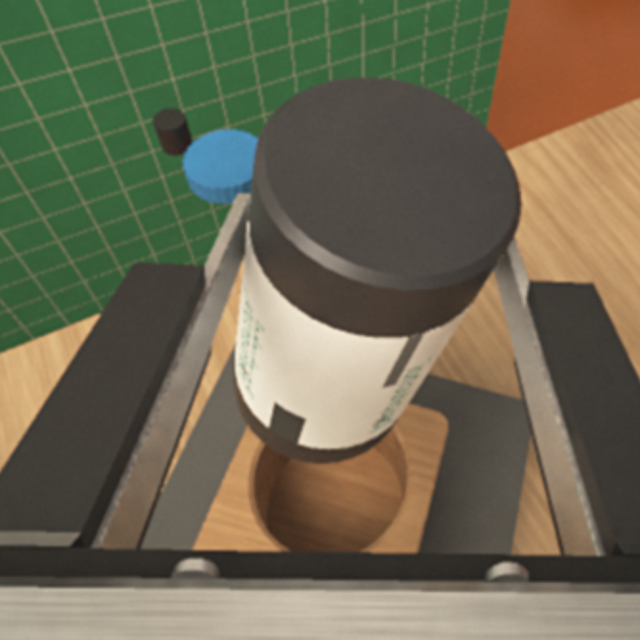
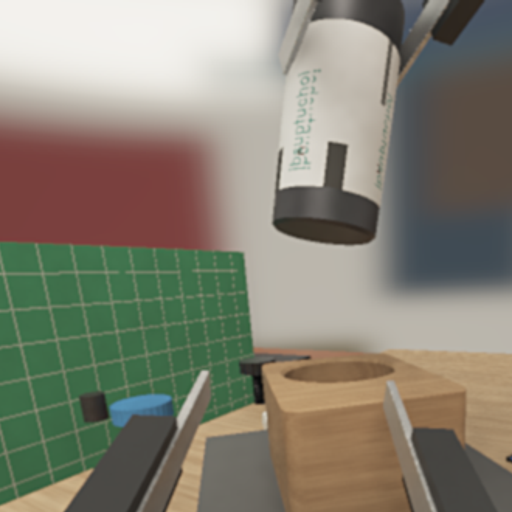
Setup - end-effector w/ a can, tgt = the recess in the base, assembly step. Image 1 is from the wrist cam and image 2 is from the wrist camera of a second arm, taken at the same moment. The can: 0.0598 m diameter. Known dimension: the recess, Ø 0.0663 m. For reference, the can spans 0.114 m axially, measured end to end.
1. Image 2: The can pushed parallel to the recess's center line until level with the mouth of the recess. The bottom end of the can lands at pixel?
[330, 366]
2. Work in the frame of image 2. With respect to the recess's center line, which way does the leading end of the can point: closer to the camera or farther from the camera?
Closer
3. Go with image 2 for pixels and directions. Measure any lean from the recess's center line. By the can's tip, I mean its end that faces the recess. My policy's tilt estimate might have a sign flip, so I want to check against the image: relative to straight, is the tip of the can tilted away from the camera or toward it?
The tip is tilted toward the camera.
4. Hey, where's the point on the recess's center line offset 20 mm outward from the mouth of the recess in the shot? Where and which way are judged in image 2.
[337, 335]
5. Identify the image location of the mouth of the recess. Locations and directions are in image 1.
[331, 473]
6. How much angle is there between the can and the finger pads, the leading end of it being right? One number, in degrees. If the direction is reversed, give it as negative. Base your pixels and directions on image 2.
-10
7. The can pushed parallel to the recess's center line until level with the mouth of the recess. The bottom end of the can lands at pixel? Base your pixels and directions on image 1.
[332, 451]
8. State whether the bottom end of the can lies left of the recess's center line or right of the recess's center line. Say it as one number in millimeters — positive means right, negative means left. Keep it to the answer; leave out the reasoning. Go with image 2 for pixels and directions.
-5.0
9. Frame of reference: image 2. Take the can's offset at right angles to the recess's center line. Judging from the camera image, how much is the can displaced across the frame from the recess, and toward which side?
5.0 mm toward the left
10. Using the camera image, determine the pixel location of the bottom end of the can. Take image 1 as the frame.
[322, 378]
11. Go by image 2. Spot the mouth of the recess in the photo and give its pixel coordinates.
[338, 368]
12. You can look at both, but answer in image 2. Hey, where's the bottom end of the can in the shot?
[323, 234]
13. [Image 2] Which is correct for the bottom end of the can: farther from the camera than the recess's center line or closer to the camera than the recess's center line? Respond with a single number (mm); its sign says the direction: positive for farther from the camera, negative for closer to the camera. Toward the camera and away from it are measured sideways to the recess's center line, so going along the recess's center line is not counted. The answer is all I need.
8.3
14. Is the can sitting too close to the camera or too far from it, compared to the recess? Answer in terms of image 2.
Too far
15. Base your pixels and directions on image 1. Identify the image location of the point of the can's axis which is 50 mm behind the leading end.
[346, 309]
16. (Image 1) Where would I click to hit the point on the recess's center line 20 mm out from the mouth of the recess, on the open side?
[328, 459]
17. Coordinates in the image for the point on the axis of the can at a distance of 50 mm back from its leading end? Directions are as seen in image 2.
[334, 141]
